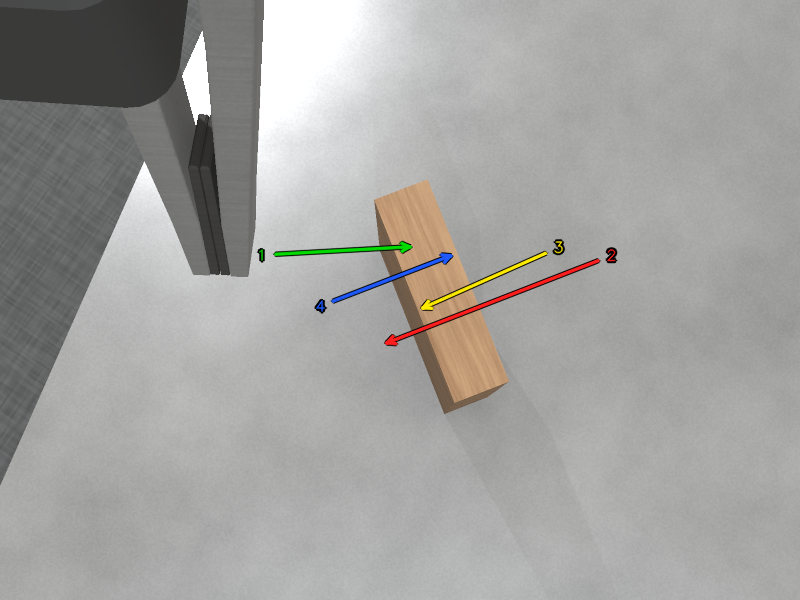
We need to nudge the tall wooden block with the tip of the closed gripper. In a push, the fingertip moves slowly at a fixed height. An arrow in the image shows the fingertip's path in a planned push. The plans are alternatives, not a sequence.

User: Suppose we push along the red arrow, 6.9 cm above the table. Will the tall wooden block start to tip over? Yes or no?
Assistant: Yes

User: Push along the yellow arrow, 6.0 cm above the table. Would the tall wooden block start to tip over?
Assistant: Yes.
